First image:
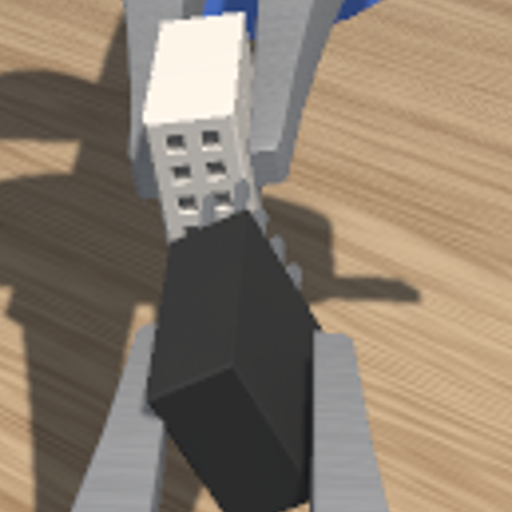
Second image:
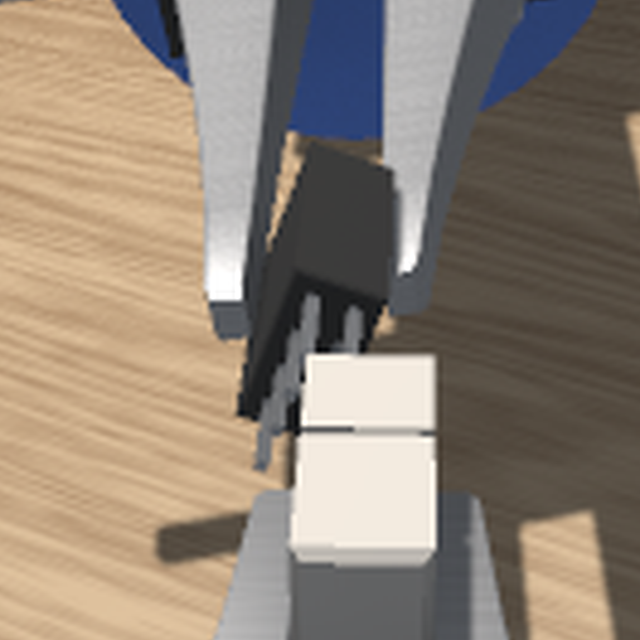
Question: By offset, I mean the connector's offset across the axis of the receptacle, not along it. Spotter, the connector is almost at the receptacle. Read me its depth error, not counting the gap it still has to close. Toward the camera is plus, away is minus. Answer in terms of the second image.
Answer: -2.3 mm
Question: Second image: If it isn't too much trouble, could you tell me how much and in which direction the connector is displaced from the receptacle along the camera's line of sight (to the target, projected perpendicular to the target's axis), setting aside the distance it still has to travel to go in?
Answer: 2.3 mm away from the camera
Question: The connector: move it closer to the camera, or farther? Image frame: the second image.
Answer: Closer
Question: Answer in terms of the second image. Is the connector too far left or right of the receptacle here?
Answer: left
